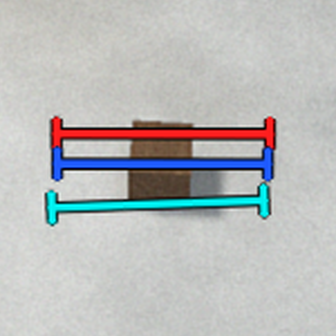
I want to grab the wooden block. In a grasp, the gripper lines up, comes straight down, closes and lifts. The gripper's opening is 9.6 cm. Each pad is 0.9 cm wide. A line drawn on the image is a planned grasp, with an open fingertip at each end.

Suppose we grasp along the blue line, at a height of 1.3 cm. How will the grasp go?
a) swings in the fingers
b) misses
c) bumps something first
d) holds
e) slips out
d
